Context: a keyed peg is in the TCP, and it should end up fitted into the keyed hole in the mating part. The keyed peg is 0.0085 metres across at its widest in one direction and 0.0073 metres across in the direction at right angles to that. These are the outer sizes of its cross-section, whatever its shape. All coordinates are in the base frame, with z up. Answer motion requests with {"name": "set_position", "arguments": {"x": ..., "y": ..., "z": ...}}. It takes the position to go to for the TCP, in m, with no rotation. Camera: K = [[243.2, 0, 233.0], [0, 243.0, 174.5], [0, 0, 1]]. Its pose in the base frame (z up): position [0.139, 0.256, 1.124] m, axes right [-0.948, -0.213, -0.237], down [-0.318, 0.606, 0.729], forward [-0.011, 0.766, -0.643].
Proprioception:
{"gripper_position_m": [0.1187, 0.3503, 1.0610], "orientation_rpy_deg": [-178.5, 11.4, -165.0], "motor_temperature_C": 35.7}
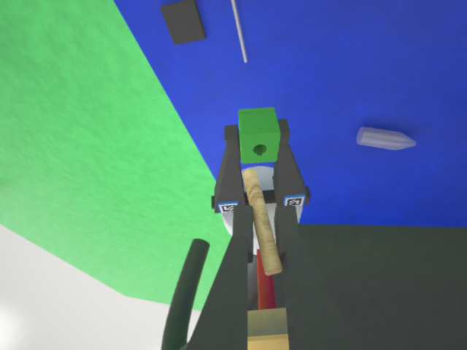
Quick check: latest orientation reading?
[-178.5, 11.4, -165.0]

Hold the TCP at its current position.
{"name": "set_position", "arguments": {"x": 0.1187, "y": 0.3503, "z": 1.0610}}
